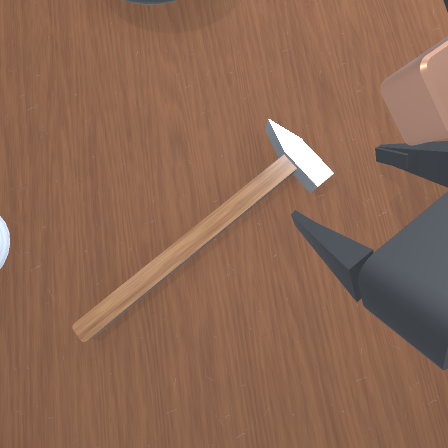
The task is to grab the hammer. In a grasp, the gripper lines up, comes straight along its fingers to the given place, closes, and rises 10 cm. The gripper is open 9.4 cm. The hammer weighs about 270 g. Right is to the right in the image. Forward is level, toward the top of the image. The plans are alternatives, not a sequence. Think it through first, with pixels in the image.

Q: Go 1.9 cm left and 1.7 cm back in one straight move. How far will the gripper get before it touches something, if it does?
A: Path of the gripper's tip: (337, 184) to (316, 202)
Height above the table: 2.8 cm to 2.8 cm
Nothing is in the way.
Answer: All the way

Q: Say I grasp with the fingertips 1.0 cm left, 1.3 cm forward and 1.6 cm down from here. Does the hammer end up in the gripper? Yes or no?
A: Open fingertips: (281, 205) and (354, 149)
Their height above the table: 1.1 cm
Way in: clear.
The fingers overlap it by 1.2 cm from their tips.
Width at the pads: 2.0 cm
Once gripped, the pads press on it head-on.
Weight: about 270 g
Center of mass: (281, 172)
The pads can hold that.
Answer: Yes

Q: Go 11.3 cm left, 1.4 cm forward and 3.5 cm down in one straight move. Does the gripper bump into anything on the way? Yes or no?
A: Path of the gripper's tip: (337, 184) to (214, 183)
Height above the table: 2.8 cm to -0.7 cm
After 4.8 cm, a finger hits the hammer at (240, 214).
Answer: Yes

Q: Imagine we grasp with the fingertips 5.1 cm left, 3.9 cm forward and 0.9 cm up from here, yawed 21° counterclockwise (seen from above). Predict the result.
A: Open fingertips: (255, 182) and (306, 99)
Their height above the table: 3.6 cm
Way in: clear.
Between the pads: nothing. They close 1.4 cm to the side of it.
Answer: The fingers miss it, and close on air.

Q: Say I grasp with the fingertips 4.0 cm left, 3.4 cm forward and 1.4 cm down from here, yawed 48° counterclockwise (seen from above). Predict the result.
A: Open fingertips: (285, 201) and (289, 112)
Their height above the table: 1.4 cm
Way in: clear.
The fingers overlap it by 1.7 cm from their tips.
They meet a corner or a slope.
That's too steep for friction to hold.
Answer: It slips out of the fingers as they lift.
